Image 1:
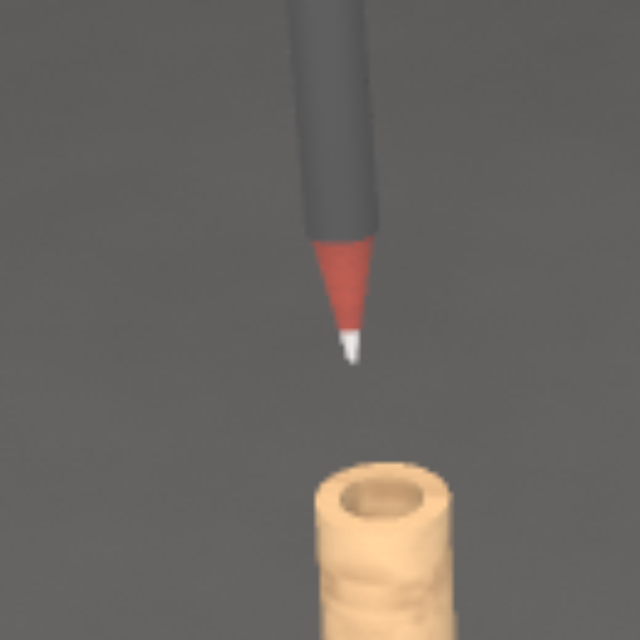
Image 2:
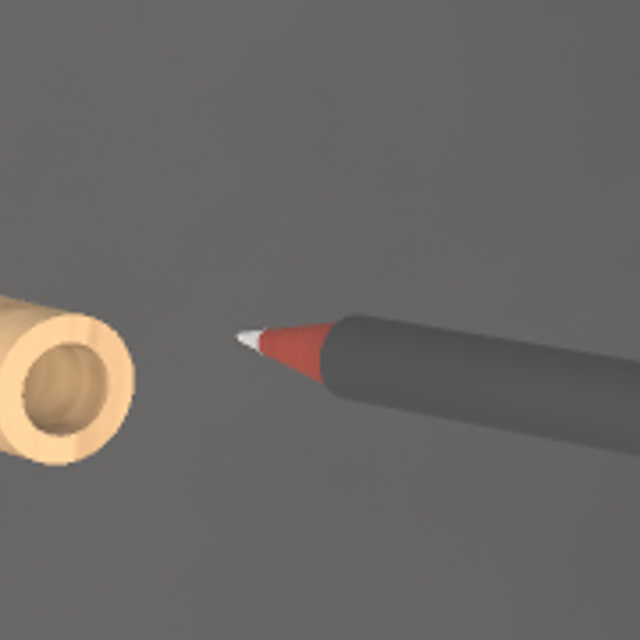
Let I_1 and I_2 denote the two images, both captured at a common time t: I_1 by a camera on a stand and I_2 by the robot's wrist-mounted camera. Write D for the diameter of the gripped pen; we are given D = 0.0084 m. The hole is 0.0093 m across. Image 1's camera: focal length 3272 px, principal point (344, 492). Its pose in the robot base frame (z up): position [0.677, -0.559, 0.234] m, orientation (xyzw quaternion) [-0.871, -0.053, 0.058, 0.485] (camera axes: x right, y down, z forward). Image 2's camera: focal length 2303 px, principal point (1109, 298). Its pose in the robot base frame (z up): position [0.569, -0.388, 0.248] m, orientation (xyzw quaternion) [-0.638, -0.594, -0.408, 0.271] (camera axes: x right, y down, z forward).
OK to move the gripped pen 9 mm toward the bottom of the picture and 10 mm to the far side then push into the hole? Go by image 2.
Not yet. That move goes the wrong way. Move the gripped pen 9 mm toward the bottom of the picture and 10 mm to the near side. Then push it straight in.
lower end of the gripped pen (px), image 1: (352, 360)
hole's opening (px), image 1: (382, 497)
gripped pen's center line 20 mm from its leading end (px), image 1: (339, 197)
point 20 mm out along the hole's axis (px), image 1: (374, 338)
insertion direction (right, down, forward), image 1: [0.05, 0.85, 0.52]
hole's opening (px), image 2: (66, 389)
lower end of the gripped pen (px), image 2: (240, 336)
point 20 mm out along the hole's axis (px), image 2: (196, 423)
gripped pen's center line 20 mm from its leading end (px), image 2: (380, 362)
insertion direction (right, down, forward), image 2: [-0.84, -0.14, 0.52]
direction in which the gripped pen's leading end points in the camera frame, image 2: [-0.86, -0.11, 0.50]
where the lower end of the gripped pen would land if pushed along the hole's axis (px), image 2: (177, 322)
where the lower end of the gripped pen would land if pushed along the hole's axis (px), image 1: (356, 437)
